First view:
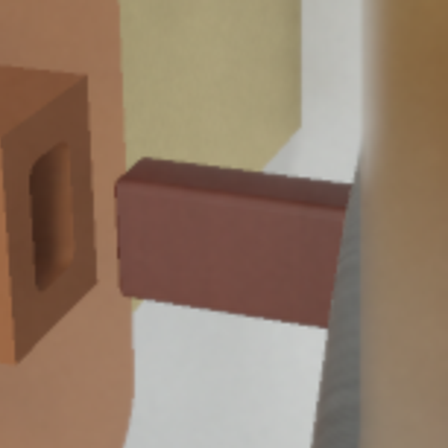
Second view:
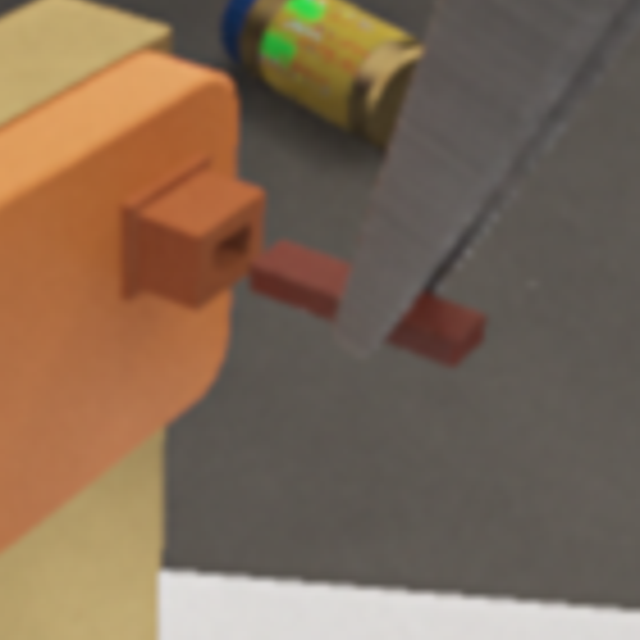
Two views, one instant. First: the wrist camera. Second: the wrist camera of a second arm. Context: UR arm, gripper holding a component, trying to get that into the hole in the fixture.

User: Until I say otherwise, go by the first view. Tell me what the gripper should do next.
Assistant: It's lined up and straight, so slide it straight in.
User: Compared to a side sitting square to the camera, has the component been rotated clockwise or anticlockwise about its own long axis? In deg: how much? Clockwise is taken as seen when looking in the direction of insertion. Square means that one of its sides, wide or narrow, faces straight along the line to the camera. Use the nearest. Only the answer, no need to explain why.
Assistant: Anticlockwise, 28°
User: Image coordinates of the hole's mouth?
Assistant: (52, 215)
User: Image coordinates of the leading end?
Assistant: (130, 225)
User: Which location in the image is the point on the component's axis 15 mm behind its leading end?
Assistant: (307, 251)
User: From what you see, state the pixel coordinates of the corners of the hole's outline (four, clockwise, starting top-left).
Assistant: (28, 166), (68, 135), (75, 261), (36, 298)
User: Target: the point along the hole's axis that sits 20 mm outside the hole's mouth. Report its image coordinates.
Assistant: (283, 250)
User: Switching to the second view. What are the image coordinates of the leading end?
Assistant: (265, 264)
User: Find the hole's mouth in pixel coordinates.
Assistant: (231, 251)
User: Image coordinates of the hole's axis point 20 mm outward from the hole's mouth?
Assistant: (331, 289)
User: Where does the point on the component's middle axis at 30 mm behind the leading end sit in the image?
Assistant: (421, 323)
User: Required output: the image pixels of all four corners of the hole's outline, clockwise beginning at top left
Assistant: (212, 247), (251, 220), (249, 254), (210, 282)
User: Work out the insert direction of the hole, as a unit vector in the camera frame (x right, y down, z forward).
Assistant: [-0.80, -0.34, 0.50]
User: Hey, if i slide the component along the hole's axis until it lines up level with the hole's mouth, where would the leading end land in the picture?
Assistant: (231, 251)
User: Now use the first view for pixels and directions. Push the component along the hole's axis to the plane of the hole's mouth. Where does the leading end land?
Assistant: (53, 214)
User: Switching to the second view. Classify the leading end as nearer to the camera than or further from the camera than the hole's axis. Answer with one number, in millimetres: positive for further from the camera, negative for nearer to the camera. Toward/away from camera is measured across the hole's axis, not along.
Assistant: 0
